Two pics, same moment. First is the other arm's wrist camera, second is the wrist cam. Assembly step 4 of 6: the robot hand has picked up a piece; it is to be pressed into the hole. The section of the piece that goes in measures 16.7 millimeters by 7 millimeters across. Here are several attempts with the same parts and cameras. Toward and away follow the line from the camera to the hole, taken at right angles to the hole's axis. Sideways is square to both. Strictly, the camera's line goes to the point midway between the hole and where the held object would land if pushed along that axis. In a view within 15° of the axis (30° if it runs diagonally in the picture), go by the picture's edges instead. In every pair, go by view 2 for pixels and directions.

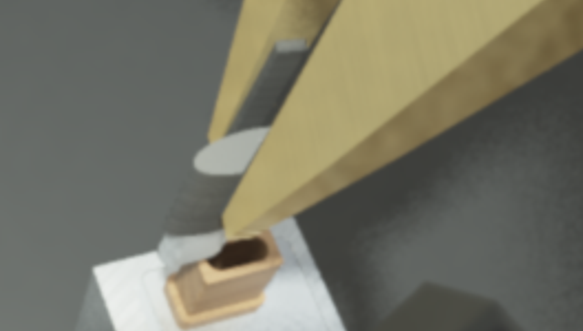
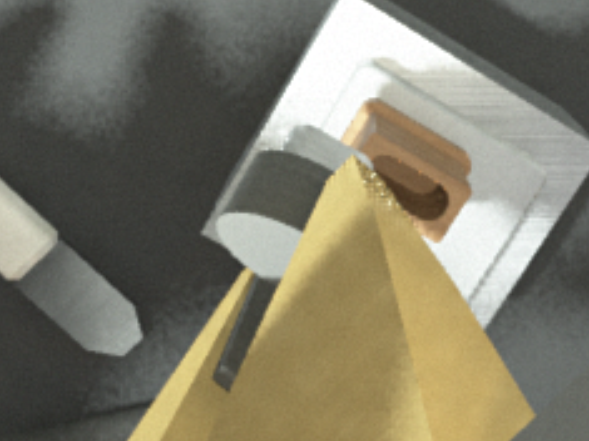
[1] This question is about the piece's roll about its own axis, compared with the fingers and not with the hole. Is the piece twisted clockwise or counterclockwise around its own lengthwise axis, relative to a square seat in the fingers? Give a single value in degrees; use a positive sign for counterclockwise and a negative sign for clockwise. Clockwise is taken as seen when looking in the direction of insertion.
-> +10.9
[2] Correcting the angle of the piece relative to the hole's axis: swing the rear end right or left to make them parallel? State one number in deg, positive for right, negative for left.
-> +4.3
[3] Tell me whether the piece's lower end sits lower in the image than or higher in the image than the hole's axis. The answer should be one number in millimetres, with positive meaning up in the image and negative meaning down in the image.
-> +9
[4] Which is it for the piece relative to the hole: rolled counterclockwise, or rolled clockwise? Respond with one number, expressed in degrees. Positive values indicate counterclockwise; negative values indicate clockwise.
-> +0.4
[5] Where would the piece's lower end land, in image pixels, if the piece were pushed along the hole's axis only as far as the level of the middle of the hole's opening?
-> [332, 144]
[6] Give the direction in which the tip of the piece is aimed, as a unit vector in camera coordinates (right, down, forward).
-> [0.00, -0.30, 0.95]

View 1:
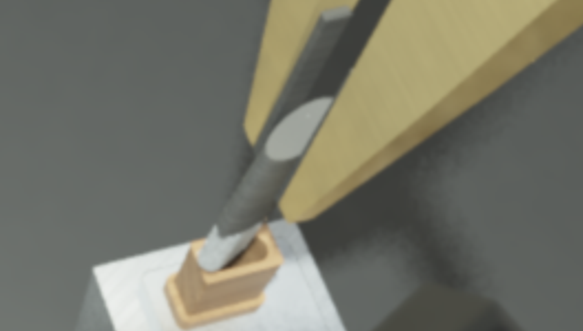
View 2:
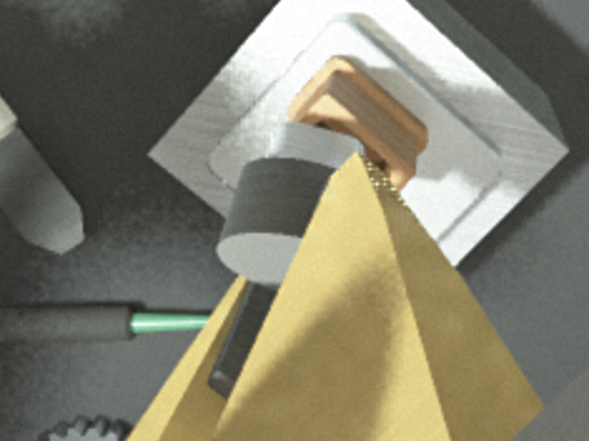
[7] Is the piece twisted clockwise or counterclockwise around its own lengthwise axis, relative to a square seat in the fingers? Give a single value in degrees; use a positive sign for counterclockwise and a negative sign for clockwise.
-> +25.4
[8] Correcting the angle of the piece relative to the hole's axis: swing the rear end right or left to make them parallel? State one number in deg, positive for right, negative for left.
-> -4.1
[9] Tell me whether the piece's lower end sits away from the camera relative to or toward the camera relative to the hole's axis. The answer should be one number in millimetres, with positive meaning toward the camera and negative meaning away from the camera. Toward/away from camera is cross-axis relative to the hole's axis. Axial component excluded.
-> +2
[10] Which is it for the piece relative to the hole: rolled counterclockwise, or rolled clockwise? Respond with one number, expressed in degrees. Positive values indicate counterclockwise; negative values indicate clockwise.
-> +25.4
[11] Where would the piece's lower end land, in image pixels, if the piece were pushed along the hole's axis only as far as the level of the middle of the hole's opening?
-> [322, 137]
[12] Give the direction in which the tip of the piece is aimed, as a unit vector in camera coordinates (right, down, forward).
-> [-0.06, -0.35, 0.93]

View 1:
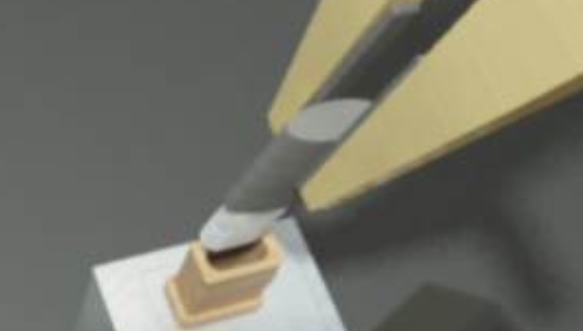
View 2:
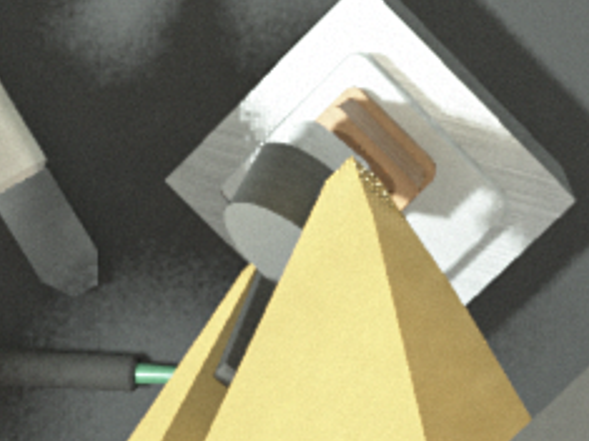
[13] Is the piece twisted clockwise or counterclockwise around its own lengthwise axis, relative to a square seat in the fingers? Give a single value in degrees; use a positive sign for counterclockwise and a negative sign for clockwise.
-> 0.0
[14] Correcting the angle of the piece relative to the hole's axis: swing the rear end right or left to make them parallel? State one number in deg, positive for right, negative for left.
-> -2.6
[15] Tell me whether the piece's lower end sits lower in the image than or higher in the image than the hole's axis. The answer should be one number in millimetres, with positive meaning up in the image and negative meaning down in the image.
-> +4
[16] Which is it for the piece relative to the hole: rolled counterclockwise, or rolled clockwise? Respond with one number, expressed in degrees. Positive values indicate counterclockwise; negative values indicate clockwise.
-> +2.6
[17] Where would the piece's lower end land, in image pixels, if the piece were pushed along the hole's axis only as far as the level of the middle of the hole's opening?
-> [339, 148]
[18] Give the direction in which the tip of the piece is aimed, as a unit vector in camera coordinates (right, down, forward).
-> [0.00, -0.30, 0.95]

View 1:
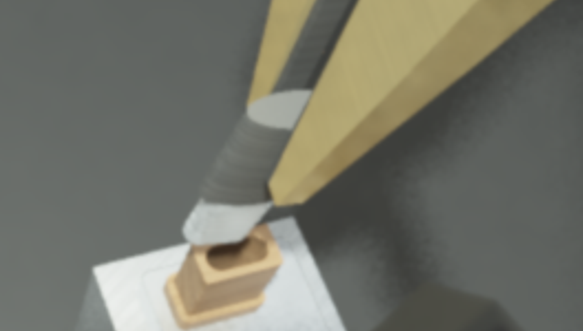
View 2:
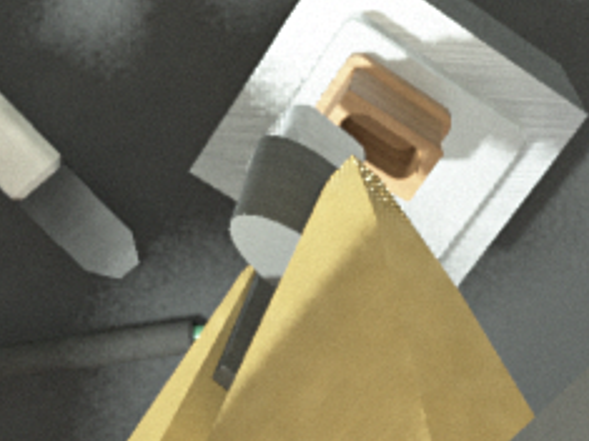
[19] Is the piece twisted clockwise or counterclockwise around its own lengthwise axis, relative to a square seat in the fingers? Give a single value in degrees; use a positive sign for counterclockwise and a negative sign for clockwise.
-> +0.1
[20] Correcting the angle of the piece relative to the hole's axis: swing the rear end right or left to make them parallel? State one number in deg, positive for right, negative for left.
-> -2.4
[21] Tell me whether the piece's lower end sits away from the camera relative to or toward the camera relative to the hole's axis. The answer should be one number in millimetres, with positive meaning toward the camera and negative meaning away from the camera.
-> +4
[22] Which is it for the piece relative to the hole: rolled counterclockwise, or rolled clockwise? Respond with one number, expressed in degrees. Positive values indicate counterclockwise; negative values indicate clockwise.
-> -7.7
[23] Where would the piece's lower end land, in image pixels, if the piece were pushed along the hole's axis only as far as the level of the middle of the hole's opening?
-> [332, 114]
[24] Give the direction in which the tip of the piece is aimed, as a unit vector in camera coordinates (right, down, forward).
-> [-0.04, -0.39, 0.92]

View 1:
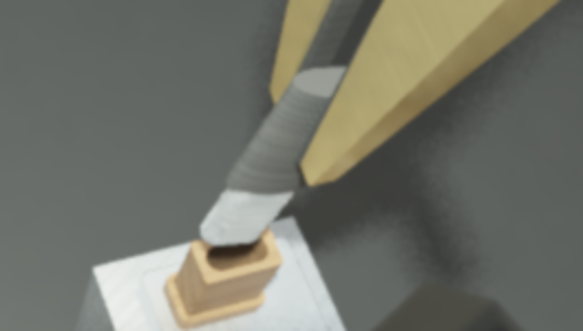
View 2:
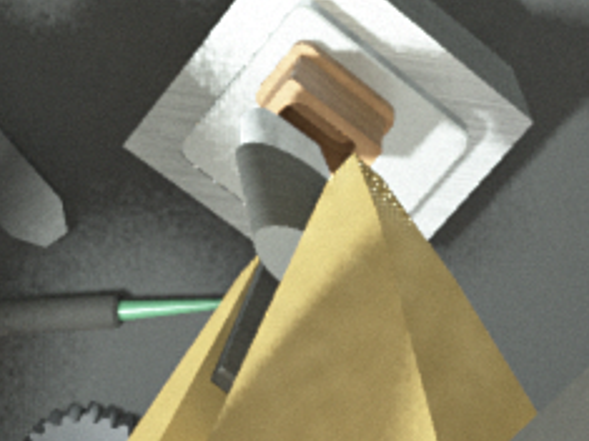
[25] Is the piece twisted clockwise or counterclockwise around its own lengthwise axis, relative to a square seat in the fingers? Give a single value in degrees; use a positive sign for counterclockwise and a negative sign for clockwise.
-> -0.6
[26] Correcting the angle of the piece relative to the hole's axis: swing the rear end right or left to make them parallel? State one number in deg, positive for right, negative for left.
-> -14.1
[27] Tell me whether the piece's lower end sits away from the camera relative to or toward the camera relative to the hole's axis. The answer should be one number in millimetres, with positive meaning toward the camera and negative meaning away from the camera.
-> +2
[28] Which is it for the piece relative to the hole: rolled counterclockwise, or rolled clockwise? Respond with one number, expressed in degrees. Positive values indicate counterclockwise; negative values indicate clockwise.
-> -2.4
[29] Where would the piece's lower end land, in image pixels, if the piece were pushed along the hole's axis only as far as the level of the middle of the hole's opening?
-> [288, 118]
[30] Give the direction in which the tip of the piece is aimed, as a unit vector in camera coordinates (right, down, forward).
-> [-0.26, -0.40, 0.88]

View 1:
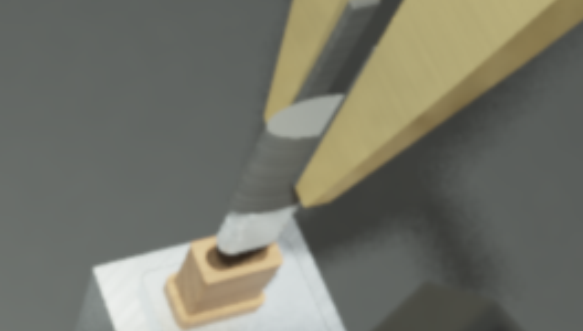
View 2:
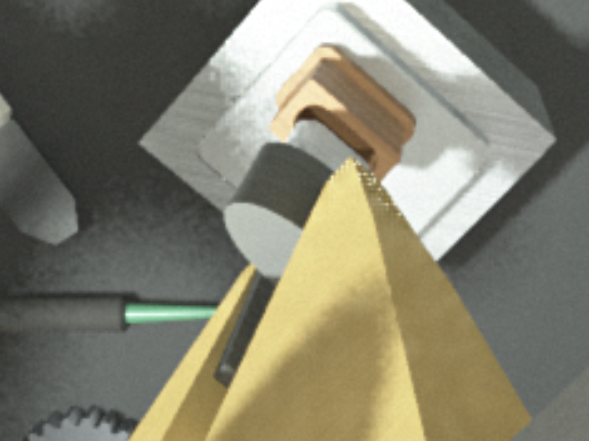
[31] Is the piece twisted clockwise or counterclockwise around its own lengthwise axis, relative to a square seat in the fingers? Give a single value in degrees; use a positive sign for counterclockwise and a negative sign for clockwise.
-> 0.0
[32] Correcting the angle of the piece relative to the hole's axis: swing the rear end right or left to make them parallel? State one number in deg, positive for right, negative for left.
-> 0.0
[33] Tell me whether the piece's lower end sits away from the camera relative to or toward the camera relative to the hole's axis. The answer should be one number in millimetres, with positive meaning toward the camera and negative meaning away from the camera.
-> 0
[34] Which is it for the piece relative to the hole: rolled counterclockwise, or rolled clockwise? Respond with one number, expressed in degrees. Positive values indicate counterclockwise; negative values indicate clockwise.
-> 0.0
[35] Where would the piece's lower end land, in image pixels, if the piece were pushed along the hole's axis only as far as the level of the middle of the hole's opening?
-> [335, 143]
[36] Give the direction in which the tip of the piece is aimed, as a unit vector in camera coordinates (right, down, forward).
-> [0.00, -0.30, 0.95]
